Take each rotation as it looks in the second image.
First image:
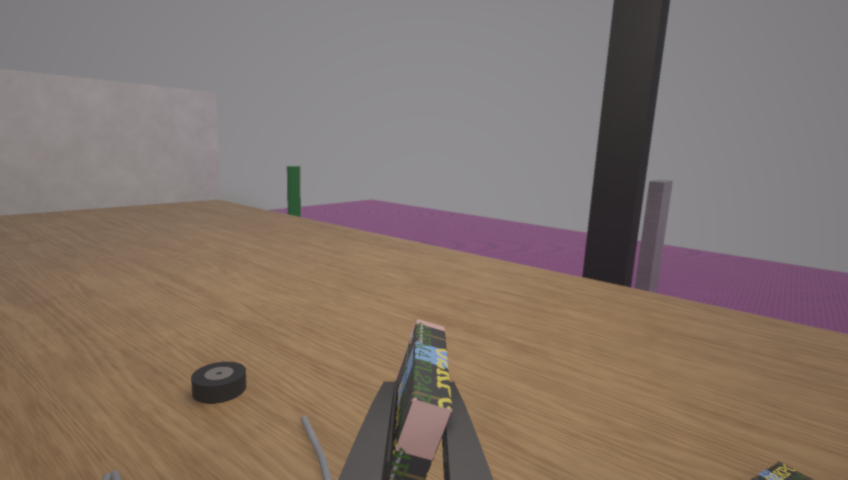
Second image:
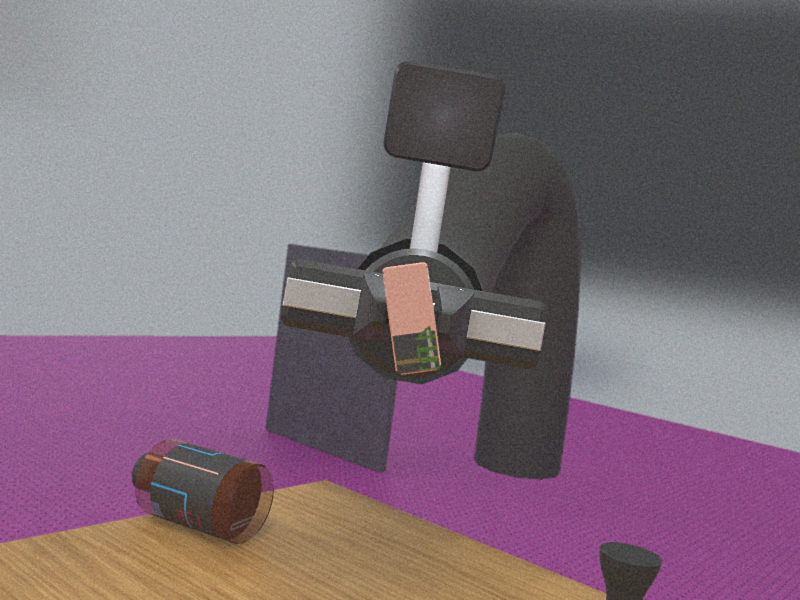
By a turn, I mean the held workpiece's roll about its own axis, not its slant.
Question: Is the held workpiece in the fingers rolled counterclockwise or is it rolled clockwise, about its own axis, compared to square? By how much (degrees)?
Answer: 17.8° counterclockwise
